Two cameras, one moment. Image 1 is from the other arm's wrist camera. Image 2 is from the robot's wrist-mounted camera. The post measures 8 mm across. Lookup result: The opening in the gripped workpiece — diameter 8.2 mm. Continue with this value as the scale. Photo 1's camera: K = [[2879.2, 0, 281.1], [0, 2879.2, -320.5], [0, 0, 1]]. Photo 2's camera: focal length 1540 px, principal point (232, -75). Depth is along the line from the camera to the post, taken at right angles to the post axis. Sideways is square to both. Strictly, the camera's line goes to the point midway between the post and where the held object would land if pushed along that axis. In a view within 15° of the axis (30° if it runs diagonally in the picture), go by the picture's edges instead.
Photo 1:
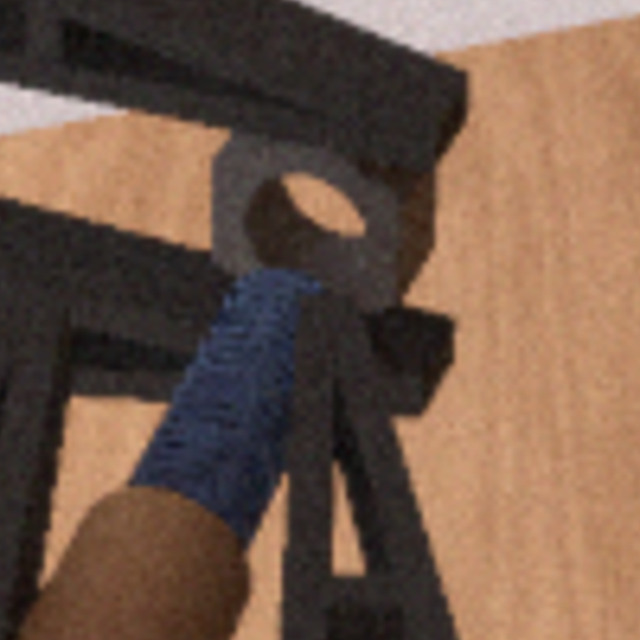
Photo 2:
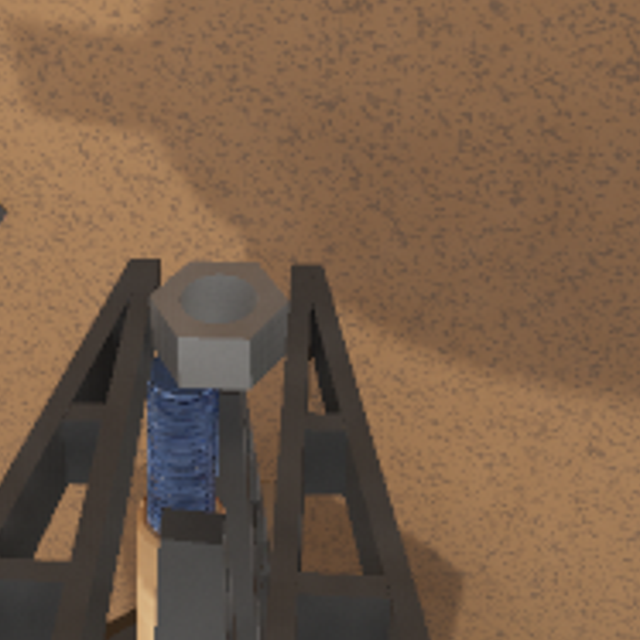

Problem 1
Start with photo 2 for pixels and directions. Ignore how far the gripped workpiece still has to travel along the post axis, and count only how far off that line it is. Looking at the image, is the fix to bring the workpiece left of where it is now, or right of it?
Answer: The fix is to bring it left.
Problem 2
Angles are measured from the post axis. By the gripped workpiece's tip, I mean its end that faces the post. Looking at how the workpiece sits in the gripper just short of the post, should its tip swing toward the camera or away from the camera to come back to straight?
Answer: Its tip should swing 4° away from the camera.
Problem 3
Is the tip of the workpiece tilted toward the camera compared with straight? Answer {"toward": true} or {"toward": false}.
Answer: {"toward": true}
